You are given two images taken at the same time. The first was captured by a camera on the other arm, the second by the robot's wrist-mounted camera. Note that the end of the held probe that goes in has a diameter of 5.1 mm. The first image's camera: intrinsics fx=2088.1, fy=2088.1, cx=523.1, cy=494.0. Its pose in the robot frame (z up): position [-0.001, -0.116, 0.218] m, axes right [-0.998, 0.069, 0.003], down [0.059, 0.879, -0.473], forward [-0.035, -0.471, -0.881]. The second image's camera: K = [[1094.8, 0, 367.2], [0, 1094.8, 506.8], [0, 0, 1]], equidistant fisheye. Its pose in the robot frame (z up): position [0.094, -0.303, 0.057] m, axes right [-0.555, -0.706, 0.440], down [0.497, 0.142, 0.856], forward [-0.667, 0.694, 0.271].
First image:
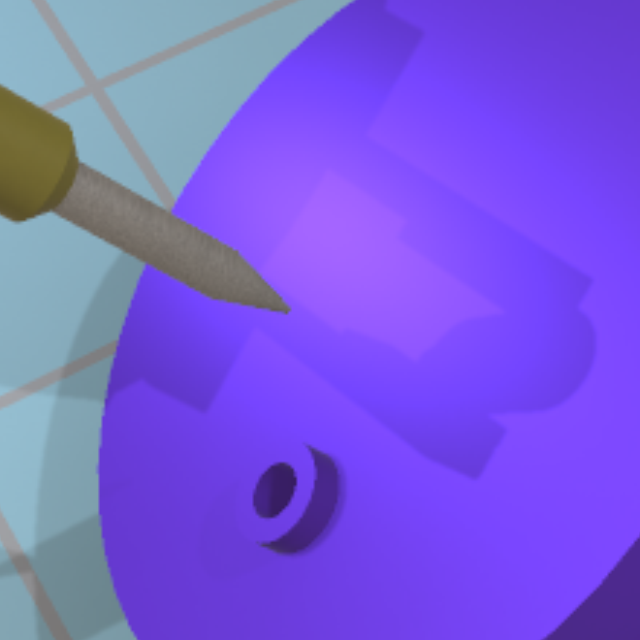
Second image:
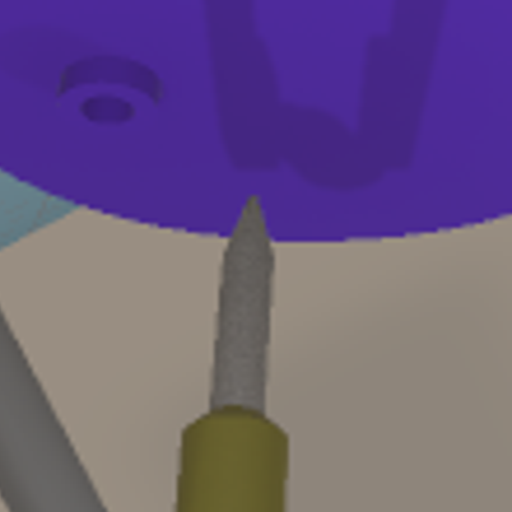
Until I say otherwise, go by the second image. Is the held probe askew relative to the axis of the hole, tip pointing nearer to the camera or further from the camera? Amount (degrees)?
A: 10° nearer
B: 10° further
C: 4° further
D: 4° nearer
B
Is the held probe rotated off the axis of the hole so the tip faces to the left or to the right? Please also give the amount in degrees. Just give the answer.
3° right
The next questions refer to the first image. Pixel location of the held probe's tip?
(288, 310)
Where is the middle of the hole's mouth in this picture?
(274, 490)
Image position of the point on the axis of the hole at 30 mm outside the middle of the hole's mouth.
(34, 375)
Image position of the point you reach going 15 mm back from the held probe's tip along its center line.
(156, 237)
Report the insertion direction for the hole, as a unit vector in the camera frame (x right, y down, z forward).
[0.62, 0.33, 0.71]
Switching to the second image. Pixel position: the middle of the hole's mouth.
(107, 110)
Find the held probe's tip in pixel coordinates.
(253, 196)
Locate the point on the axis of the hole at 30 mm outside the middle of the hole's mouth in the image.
(81, 376)
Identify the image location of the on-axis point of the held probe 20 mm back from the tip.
(240, 368)
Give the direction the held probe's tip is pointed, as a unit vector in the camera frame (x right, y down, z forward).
[0.01, -0.93, 0.37]
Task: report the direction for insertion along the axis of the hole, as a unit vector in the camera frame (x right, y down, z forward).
[0.00, -0.98, 0.20]
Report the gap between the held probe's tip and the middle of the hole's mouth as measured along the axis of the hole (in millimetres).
10.5
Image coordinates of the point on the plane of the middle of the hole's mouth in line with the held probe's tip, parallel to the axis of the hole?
(257, 110)
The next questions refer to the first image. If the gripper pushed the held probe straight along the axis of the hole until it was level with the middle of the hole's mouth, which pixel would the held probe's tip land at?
(363, 353)
